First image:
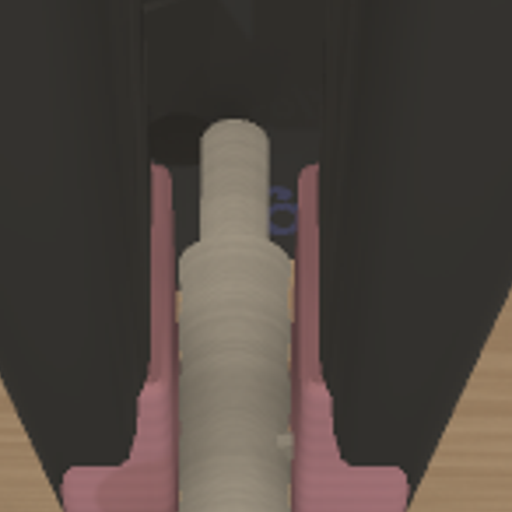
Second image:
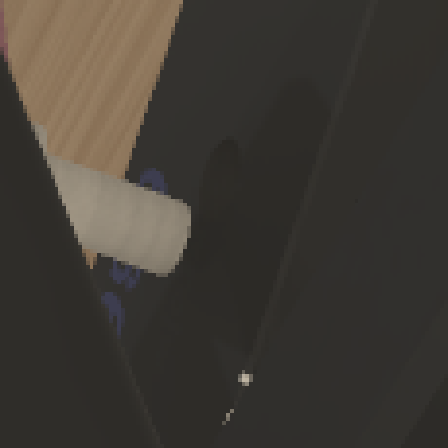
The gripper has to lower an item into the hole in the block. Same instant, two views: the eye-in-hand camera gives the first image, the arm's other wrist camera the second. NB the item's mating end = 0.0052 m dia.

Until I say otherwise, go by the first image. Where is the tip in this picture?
(234, 140)
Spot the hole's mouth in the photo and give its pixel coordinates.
(180, 140)
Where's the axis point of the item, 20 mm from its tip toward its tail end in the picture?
(234, 370)
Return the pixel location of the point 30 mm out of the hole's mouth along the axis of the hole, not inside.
(175, 472)
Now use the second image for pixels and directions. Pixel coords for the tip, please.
(174, 239)
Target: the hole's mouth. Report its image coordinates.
(219, 180)
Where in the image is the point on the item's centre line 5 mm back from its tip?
(106, 215)
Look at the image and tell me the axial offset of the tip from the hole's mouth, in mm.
1.8
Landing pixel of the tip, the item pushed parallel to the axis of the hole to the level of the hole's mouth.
(198, 246)
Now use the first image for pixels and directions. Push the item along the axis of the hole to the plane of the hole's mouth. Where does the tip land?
(234, 121)
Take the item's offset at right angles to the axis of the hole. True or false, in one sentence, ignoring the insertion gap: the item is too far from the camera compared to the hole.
False, it is not too far from the camera.
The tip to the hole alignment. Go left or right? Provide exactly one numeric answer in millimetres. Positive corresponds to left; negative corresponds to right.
4.2
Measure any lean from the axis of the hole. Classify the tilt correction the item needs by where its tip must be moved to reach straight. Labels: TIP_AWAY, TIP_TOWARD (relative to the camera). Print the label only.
TIP_AWAY
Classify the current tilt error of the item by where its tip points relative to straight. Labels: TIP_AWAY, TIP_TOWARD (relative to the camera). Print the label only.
TIP_TOWARD
